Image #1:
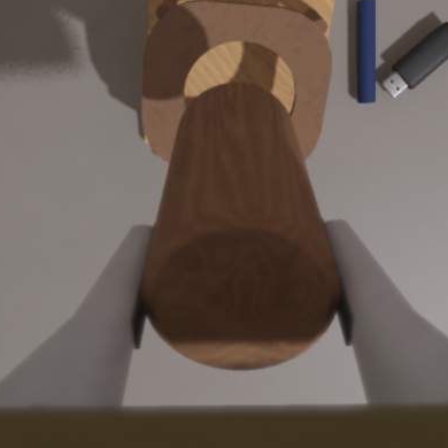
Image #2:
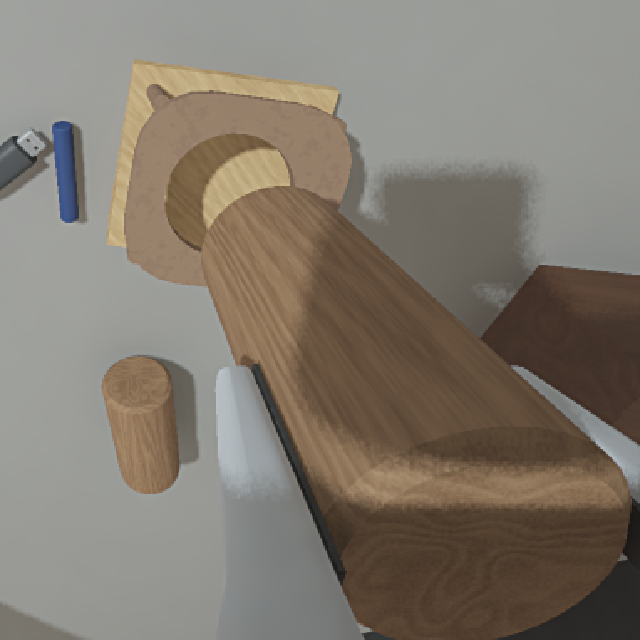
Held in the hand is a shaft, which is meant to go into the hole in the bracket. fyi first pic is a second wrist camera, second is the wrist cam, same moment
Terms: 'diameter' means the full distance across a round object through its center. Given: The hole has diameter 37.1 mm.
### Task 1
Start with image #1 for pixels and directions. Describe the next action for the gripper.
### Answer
It's lined up and straight, so guide it straight in.
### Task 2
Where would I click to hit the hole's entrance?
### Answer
[239, 98]
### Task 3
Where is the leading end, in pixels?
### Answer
[235, 136]
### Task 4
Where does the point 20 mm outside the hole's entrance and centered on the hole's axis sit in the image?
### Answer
[240, 118]
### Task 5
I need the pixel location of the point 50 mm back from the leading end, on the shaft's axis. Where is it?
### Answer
[238, 230]
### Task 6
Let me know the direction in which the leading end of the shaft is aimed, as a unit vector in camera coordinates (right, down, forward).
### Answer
[0.03, -0.45, 0.89]
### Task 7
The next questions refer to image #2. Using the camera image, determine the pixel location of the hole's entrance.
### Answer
[229, 197]
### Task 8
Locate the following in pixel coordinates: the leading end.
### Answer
[270, 250]
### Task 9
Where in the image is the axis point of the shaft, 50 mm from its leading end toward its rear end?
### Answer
[372, 404]
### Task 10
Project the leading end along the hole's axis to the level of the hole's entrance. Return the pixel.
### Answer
[234, 197]
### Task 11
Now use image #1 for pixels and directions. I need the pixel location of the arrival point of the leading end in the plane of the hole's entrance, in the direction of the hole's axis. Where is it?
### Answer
[234, 98]
